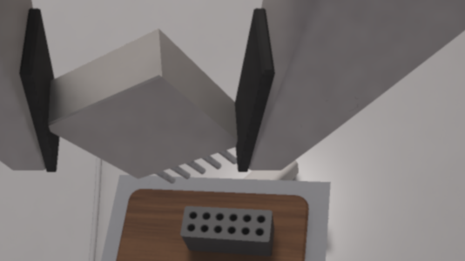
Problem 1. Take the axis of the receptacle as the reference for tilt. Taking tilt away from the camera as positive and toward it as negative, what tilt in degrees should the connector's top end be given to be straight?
+2°
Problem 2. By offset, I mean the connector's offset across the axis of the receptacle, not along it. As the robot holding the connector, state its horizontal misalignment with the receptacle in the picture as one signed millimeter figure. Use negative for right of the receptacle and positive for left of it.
-1.0 mm
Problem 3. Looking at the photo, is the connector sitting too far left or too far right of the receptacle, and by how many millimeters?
Too far right, 1.0 mm
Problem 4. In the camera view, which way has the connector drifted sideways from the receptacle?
To the right
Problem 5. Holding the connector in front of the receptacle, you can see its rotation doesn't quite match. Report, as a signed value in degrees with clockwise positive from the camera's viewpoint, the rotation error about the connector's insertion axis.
-11 degrees
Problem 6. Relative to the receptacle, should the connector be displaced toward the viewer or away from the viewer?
Away from the viewer
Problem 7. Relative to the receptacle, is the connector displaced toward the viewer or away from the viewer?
Toward the viewer
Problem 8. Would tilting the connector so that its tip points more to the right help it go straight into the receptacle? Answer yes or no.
no
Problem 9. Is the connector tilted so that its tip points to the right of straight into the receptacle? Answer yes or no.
yes
